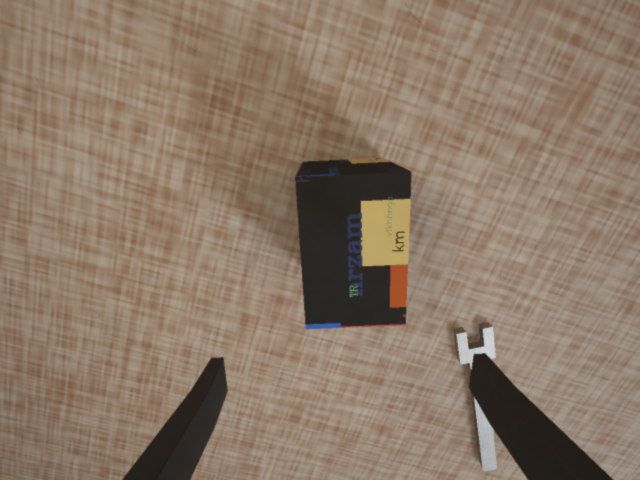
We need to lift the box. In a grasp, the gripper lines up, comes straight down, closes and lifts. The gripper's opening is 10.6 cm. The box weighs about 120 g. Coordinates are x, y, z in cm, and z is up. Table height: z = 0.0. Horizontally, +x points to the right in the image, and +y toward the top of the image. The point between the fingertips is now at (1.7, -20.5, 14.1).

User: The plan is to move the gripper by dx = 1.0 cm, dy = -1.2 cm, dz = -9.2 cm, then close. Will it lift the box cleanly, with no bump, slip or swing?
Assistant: Yes

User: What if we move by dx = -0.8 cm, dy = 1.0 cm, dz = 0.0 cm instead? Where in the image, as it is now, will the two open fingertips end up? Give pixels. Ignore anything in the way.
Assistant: (204, 355) and (454, 352)

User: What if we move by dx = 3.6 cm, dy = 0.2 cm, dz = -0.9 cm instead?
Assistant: (309, 358) and (542, 354)
